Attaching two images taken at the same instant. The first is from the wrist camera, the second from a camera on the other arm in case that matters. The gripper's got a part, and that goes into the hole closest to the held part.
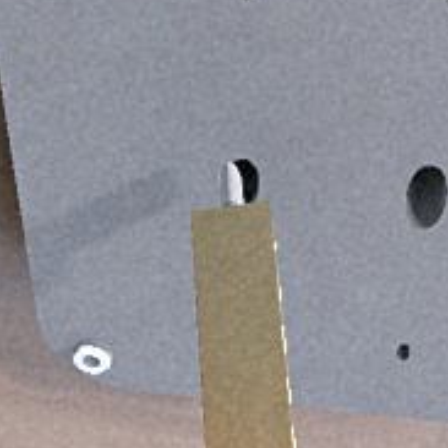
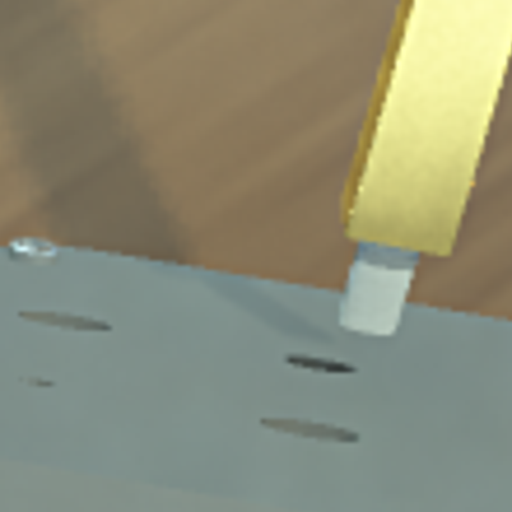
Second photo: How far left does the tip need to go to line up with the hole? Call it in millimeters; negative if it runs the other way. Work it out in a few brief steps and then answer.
Tip at (365, 327), hole at (320, 364)
Gap along the axis ≈ 3.3 mm
Pushed straight in, it lands at (357, 368)
Its miss has a component of 36.6 px right
Scale that way ≈ 13.11 px/mm
Offset = 36.6 / 13.11 = 2.8 mm
Final answer: 2.8
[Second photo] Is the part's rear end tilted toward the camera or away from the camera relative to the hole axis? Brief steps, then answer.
If it were straight, the part would be seen about 74° from end-on
It's seen about 63° from end-on
Its rear end leans 74 - 63 = 11° toward the camera, so its tip points away from the camera
Final answer: Toward
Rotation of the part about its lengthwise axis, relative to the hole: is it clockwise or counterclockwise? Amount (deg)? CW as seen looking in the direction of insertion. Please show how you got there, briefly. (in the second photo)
Across its tip, its midline runs from (337, 321) to (393, 332)
Matched to the hole, that would run from (337, 320) to (393, 334)
So it's rolled about 7° counterclockwise
Final answer: Counterclockwise, 7°
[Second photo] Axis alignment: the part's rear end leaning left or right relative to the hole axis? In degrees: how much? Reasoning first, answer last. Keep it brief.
Tip at (365, 327)
20 mm back along its center line: (437, 84)
If it were straight, that would be at (418, 64)
The difference has a component of 22.2 px right
At about 13.85 px/mm, that's 22.2 / 13.85 = 1.6 mm
Its rear end leans asin(1.6 / 20) = 5° that way, so its tip points left
Final answer: Right, 5°
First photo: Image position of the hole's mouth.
(243, 183)
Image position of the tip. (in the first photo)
(230, 182)
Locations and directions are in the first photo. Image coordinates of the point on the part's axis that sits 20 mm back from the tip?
(243, 339)
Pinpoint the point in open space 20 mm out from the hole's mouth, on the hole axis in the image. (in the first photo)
(210, 347)
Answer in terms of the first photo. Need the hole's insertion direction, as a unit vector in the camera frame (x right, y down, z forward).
[0.18, -0.79, 0.58]
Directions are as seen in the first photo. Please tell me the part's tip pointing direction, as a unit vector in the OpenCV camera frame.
[0.00, -0.75, 0.66]
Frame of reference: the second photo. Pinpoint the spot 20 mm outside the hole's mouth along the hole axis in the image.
(371, 105)
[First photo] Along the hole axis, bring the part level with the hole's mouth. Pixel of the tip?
(235, 157)
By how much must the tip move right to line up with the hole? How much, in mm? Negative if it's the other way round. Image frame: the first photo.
1.1
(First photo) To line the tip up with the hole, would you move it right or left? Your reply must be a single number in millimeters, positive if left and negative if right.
-1.1
